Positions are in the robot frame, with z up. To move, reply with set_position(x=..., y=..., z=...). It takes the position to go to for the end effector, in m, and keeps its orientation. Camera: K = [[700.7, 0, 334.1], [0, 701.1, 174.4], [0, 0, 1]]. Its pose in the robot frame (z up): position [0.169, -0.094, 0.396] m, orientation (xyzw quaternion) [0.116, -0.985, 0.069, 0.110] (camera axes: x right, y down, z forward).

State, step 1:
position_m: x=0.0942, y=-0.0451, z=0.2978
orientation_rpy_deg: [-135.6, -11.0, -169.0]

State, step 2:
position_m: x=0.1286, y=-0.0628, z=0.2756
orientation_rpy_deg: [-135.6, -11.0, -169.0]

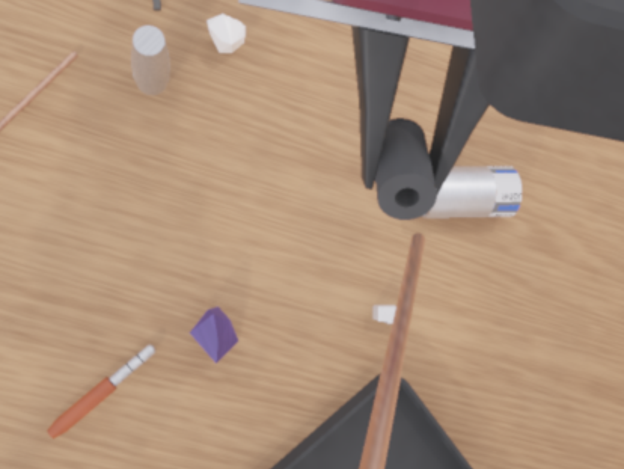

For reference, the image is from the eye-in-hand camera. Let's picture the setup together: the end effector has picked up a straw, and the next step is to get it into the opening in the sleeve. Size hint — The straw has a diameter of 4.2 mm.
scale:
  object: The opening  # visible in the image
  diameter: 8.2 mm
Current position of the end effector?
x=0.1286, y=-0.0628, z=0.2756
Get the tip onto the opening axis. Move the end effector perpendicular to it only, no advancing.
set_position(x=0.1276, y=-0.0593, z=0.2720)
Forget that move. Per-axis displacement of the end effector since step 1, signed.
x=0.0344, y=-0.0177, z=-0.0222
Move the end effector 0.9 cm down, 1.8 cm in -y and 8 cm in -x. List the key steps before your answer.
Now at x=0.1286, y=-0.0628, z=0.2756
Move by x=-0.0800, y=-0.0180, z=-0.0090
x: 0.1286 - 0.0800 = 0.0486
y: -0.0628 - 0.0180 = -0.0808
z: 0.2756 - 0.0090 = 0.2666
So: set_position(x=0.0486, y=-0.0808, z=0.2666)
